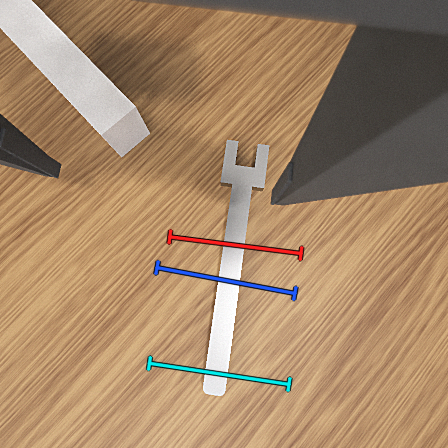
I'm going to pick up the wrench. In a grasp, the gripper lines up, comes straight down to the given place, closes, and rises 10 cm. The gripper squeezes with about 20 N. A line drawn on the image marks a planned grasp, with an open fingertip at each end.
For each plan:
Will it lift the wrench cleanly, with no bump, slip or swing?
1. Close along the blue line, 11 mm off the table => No.
